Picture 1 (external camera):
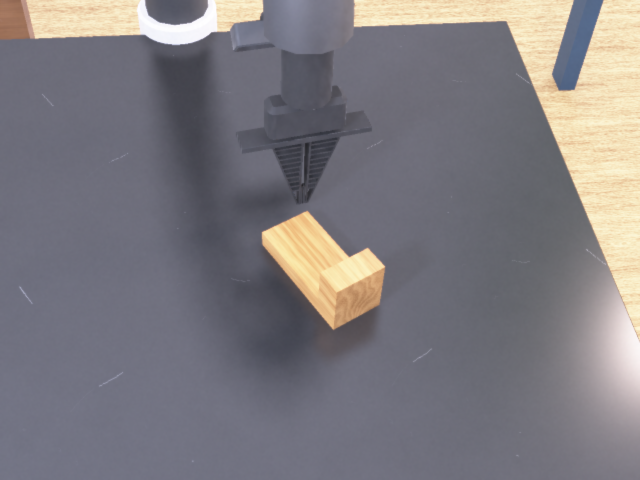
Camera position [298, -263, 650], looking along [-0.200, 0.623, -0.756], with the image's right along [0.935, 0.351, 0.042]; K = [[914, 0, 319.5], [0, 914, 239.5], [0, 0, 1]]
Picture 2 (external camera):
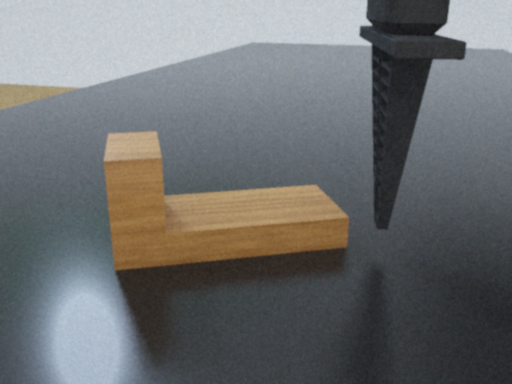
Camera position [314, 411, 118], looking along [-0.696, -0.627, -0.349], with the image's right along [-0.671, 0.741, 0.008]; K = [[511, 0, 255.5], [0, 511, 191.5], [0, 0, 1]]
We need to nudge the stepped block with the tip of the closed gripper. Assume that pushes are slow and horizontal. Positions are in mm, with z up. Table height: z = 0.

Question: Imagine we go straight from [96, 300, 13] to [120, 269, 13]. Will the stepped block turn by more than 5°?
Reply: No.
